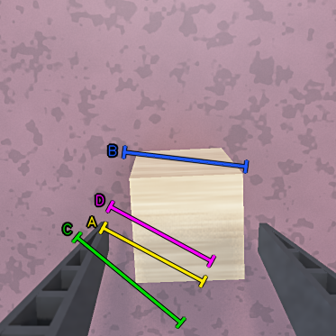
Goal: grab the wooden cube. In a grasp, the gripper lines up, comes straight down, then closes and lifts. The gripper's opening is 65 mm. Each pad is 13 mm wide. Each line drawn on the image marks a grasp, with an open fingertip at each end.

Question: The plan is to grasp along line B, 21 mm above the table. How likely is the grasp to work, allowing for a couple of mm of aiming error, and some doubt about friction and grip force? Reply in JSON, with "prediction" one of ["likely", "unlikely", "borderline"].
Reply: {"prediction": "likely"}
